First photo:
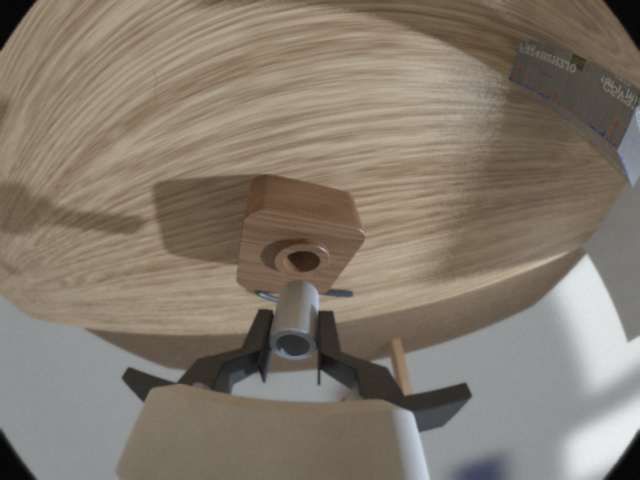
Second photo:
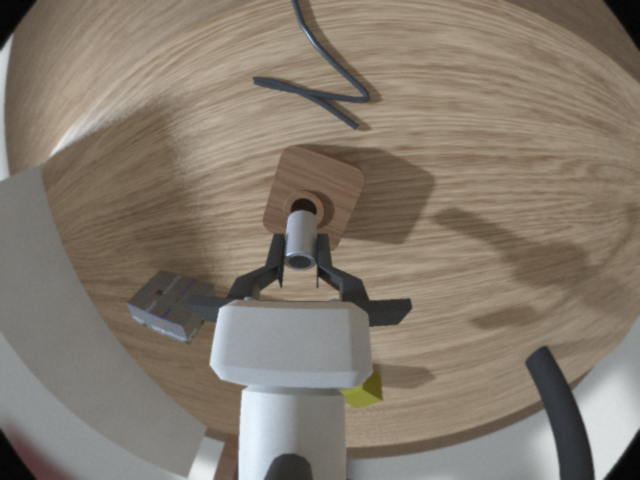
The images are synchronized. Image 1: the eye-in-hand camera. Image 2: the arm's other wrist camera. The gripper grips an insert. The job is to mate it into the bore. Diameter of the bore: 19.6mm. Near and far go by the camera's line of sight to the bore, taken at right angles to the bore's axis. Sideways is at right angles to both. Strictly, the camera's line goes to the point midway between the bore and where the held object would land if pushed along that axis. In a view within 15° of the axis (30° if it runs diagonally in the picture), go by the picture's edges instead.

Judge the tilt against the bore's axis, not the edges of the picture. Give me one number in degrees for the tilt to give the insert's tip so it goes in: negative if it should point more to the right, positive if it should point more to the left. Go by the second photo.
-15°

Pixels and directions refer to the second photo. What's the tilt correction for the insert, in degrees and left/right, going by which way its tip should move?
15° right

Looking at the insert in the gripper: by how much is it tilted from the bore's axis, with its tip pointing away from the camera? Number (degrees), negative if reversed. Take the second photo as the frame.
-21

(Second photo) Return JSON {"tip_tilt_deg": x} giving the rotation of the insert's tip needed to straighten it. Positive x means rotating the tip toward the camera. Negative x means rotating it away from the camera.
{"tip_tilt_deg": -21}
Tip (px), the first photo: (298, 296)
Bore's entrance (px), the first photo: (302, 262)
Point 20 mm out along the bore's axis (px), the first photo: (304, 296)
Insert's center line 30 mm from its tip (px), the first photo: (293, 343)
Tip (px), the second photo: (302, 221)
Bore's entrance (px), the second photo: (303, 211)
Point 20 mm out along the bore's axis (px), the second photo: (298, 221)
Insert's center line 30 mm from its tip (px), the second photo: (299, 260)
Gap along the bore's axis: 20 mm
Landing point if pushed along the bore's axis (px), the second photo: (307, 211)
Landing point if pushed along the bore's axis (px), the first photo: (297, 262)
